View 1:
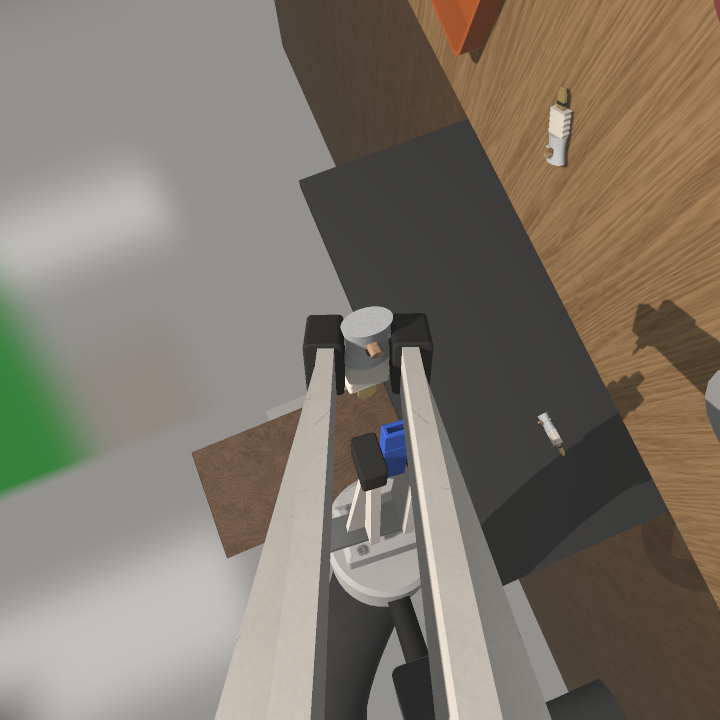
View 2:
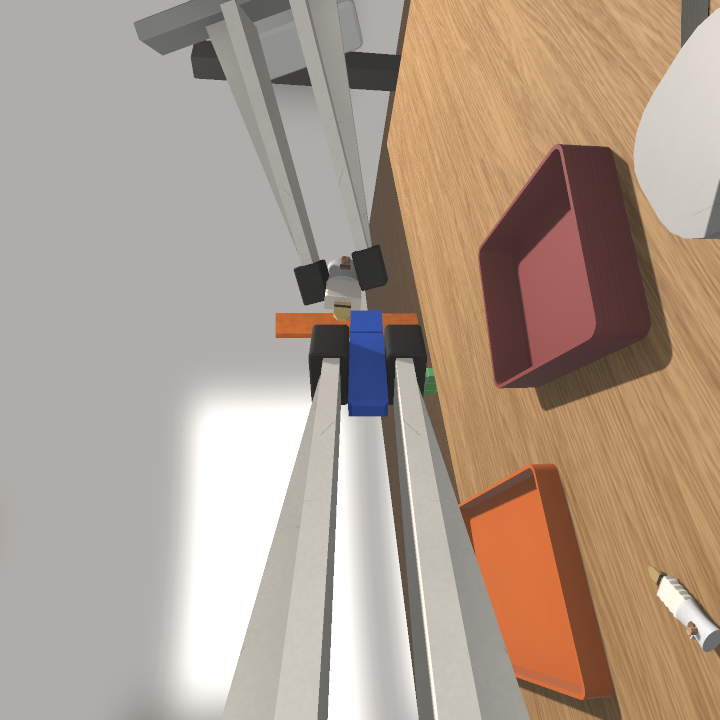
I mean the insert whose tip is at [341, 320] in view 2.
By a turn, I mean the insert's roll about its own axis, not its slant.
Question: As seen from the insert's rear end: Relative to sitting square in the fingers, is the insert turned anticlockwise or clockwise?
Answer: anticlockwise
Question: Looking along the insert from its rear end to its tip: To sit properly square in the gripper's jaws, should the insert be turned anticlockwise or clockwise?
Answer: clockwise
